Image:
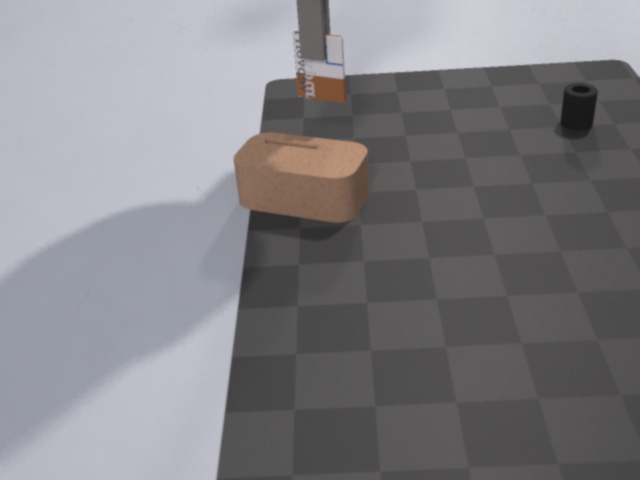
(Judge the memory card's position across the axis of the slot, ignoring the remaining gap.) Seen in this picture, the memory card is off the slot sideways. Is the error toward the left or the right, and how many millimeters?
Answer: Toward the right, 15.7 mm

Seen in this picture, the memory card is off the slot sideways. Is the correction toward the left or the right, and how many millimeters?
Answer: Toward the left, 15.7 mm

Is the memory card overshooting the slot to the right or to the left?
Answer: right

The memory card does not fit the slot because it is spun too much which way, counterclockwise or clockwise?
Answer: clockwise

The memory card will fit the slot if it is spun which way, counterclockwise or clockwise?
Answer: counterclockwise

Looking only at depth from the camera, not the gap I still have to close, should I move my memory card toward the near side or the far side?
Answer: Toward the near side.
